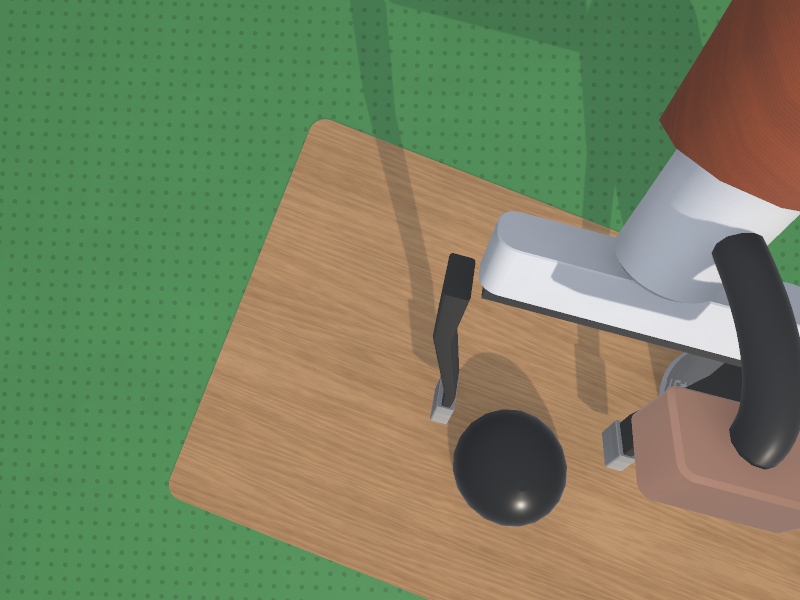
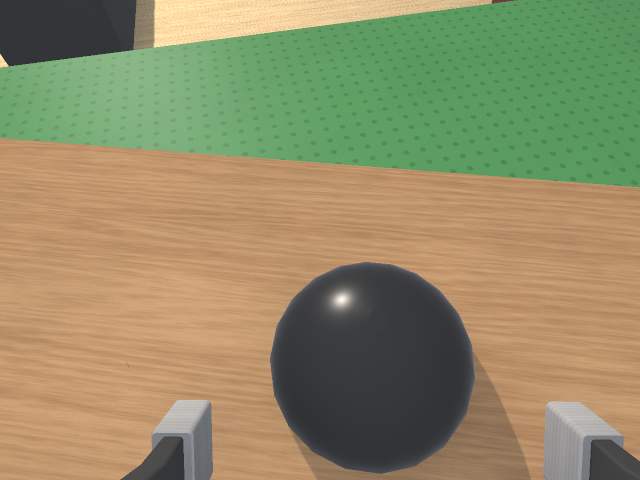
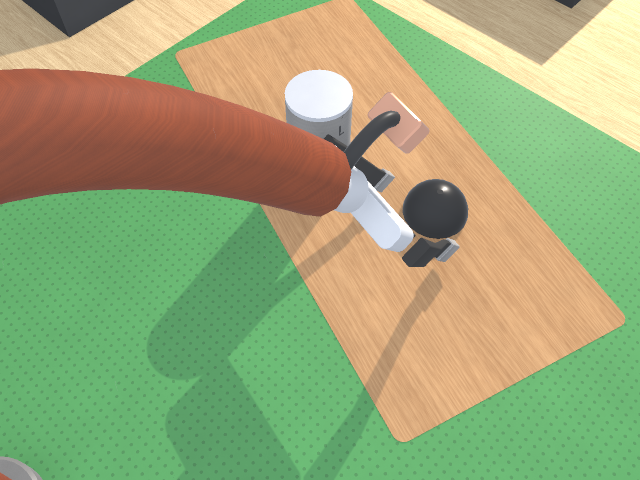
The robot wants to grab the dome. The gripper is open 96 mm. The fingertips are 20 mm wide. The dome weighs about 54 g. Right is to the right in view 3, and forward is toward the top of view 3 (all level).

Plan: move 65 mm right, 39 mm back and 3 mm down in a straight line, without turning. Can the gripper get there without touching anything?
No
